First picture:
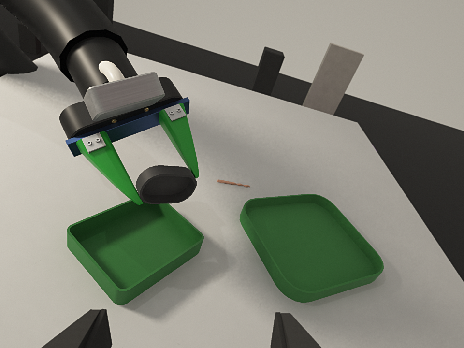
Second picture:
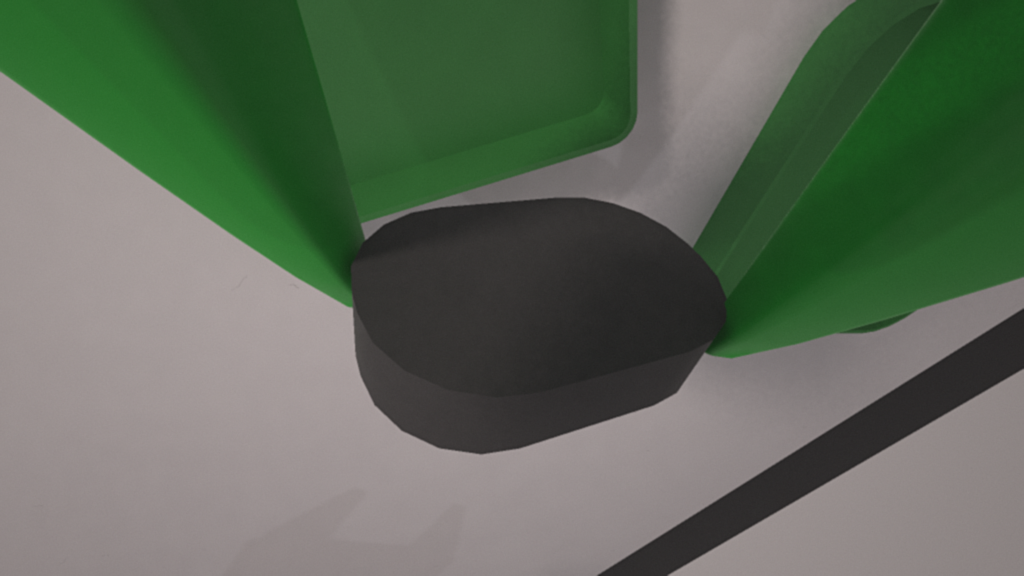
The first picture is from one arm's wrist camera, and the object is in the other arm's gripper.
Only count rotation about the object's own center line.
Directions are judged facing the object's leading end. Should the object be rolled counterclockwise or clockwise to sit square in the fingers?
counterclockwise
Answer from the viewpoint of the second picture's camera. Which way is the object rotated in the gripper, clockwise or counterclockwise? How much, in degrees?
counterclockwise, 30°
